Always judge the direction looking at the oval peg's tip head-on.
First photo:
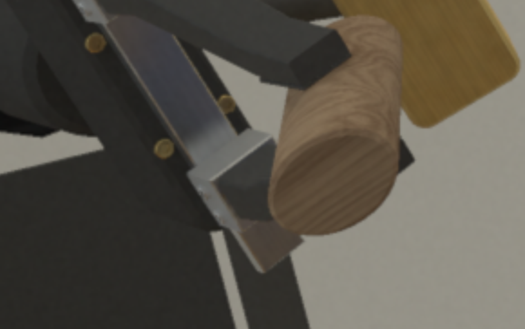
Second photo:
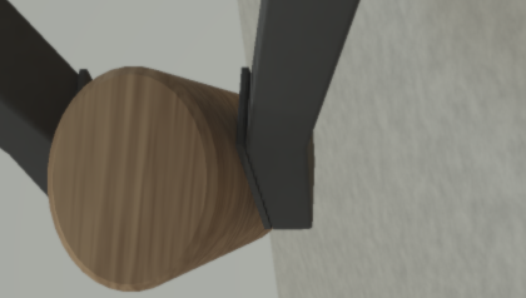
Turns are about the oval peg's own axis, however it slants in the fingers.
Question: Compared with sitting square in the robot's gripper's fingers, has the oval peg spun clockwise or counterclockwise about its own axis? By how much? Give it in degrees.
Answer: Counterclockwise, 7°
